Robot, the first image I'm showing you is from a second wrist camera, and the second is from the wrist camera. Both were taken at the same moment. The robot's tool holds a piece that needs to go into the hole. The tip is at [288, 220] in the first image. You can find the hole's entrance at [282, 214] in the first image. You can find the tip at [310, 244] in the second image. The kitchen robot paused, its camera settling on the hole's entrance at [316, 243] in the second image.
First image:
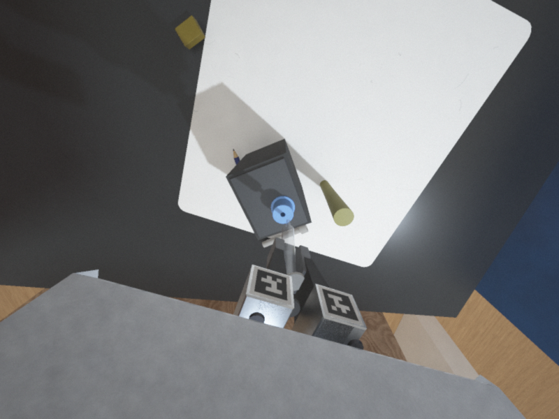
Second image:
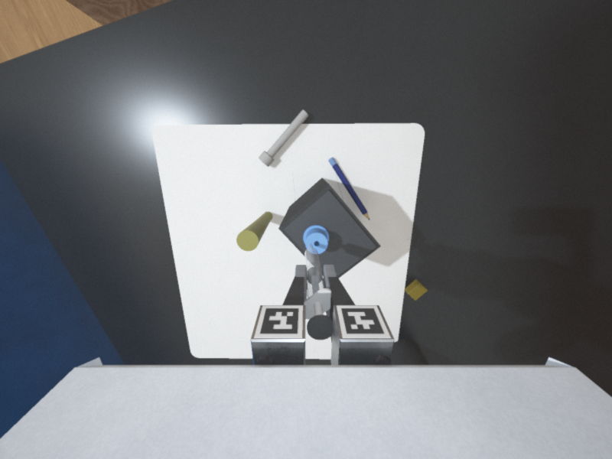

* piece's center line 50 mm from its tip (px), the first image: [287, 255]
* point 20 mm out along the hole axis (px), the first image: [282, 226]
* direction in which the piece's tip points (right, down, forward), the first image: [0.04, -0.38, 0.92]
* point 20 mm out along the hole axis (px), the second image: [317, 253]
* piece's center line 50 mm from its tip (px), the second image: [314, 277]
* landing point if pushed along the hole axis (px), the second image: [310, 242]
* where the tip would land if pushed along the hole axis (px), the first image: [288, 217]

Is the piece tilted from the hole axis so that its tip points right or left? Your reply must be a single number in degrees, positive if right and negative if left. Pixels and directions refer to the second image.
-2

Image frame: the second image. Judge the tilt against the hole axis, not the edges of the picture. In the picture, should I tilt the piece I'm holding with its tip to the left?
No

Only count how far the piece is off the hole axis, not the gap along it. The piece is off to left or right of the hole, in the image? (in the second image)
Left

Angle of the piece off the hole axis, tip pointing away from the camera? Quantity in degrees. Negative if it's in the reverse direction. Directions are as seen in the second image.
-2

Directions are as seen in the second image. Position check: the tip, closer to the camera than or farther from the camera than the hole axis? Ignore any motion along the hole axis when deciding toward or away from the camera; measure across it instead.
closer

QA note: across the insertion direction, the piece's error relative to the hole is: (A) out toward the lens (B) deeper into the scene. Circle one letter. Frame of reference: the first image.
B

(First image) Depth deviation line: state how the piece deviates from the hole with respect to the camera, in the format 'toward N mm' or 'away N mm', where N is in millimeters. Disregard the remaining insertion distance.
away 3 mm
